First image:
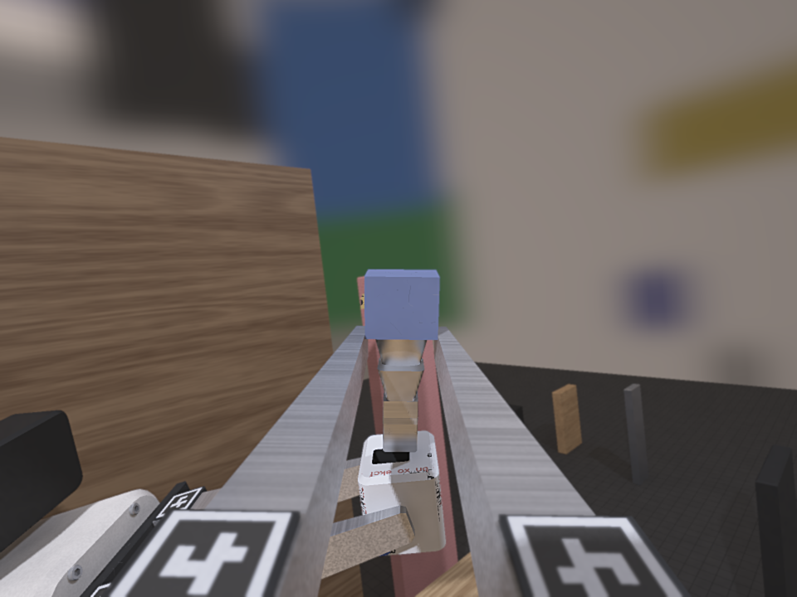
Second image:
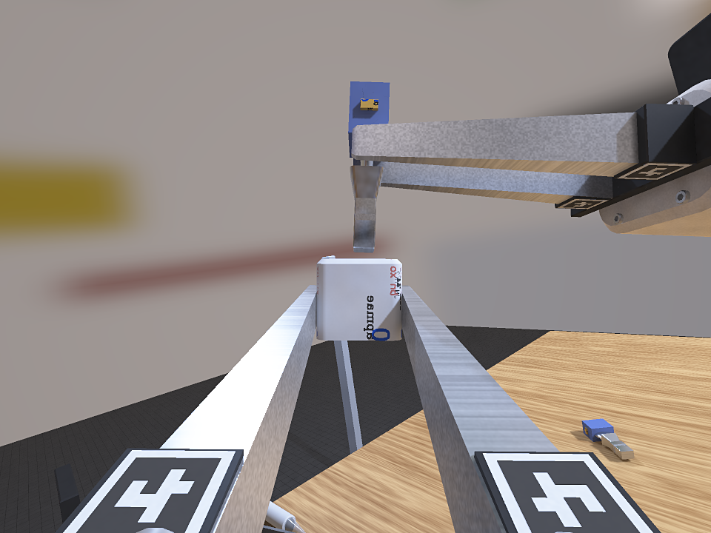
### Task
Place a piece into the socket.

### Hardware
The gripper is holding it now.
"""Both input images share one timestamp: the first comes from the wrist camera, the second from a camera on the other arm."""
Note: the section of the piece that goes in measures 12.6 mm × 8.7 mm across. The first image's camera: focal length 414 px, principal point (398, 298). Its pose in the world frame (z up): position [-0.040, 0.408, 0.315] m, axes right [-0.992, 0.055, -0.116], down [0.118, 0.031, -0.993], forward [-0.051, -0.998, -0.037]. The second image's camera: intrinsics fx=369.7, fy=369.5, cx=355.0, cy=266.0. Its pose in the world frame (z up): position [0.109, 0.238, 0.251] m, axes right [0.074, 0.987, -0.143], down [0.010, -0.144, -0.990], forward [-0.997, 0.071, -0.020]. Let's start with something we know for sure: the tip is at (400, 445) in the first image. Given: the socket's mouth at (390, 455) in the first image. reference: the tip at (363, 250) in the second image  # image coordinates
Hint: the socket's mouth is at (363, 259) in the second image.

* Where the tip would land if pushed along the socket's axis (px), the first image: (401, 454)
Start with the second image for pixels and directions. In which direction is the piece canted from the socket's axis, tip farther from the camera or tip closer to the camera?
Closer
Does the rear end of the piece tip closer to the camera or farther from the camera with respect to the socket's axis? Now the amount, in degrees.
Farther, 6.7°
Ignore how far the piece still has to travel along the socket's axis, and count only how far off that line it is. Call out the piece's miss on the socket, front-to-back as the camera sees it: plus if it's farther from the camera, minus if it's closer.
+3.8 mm
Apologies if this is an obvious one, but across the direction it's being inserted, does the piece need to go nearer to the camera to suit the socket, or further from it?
nearer
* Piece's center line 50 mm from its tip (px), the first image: (401, 318)
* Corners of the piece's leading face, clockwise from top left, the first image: (384, 439), (415, 439), (416, 452), (383, 451)
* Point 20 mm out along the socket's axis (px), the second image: (363, 209)
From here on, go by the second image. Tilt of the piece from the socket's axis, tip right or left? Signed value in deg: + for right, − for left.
-1.9
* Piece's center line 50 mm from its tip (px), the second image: (367, 134)
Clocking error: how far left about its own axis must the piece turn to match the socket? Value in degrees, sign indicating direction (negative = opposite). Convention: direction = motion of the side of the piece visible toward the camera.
0.0
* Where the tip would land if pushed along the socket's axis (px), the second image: (363, 259)
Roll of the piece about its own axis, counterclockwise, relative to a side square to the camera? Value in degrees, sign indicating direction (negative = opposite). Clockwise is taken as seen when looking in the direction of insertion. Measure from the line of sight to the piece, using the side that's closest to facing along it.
0.5
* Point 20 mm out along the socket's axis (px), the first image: (385, 406)
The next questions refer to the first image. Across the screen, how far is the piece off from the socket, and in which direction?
3.8 mm to the right
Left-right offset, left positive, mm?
-3.8 mm
